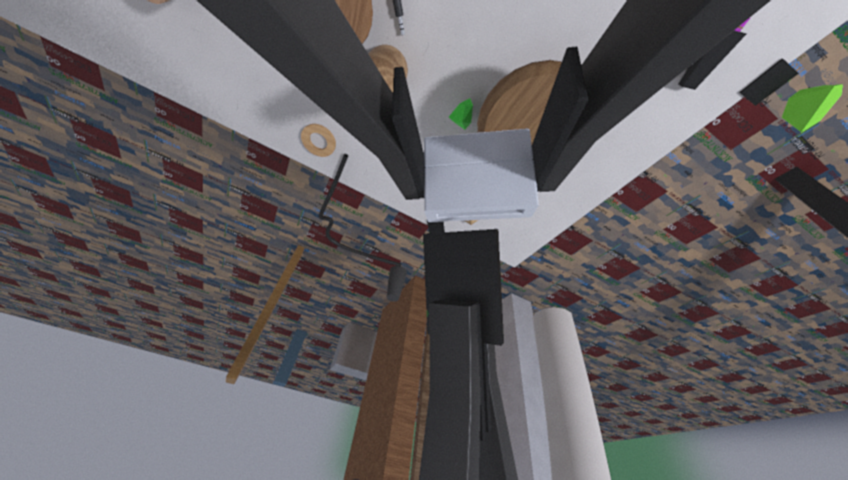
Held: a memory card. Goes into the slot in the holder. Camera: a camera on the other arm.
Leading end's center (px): [458, 231]
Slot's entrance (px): [479, 213]
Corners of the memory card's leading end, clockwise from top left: [422, 233], [496, 228], [498, 228], [426, 233]
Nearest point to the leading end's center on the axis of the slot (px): [480, 229]
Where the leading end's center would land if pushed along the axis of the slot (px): [457, 215]

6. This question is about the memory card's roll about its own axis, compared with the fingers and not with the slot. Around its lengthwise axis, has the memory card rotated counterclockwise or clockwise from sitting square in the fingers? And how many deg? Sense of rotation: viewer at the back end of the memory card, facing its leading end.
0°

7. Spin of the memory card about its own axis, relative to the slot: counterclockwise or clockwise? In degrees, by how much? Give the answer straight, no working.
Counterclockwise, 26°

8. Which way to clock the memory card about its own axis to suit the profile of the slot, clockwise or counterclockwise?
Clockwise

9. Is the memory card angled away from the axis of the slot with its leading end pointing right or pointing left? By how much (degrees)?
0°

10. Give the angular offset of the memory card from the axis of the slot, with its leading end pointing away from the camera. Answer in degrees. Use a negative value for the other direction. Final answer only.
-16

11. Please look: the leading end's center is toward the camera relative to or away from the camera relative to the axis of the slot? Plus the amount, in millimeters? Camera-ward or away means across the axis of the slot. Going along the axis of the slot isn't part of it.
0 mm
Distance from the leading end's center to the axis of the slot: 7 mm
